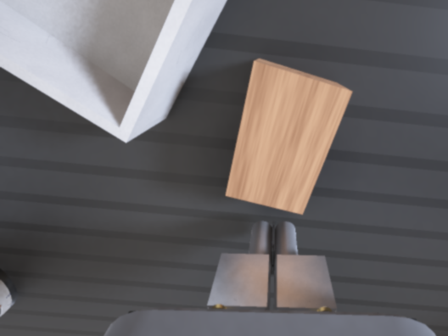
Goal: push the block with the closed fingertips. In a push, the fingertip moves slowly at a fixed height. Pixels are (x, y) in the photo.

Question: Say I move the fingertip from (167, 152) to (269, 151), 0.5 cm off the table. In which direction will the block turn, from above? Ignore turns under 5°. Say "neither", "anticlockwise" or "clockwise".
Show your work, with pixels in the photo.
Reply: In the photo, it goes mostly right.
The center of mass is at (281, 138). Projected to the push's height, it's at (281, 133).
The push's line passes below the center of mass.
Pushing right, below the center of mass, turns it counterclockwise.
Answer: anticlockwise
